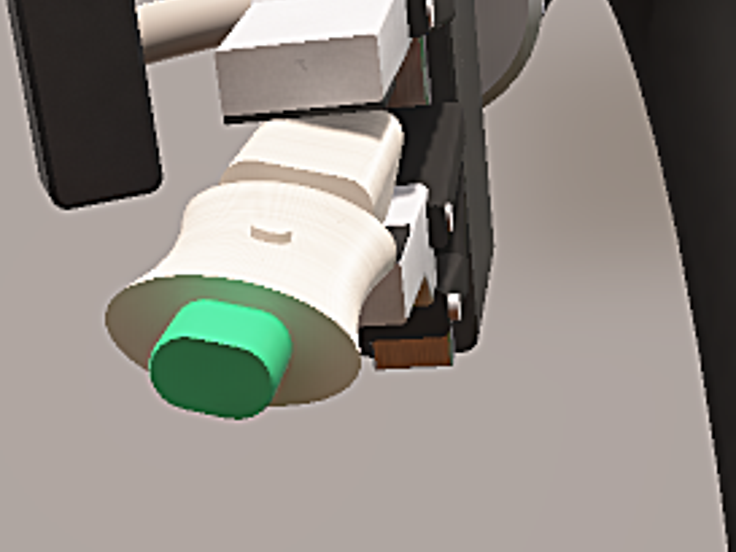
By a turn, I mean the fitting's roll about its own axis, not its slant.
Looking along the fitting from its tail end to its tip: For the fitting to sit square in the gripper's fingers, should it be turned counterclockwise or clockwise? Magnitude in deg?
16 deg clockwise

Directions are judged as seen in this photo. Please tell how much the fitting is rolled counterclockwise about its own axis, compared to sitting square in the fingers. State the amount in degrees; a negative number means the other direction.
-16

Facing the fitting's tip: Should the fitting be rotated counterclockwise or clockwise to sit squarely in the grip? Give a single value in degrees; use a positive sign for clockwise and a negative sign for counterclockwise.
-16
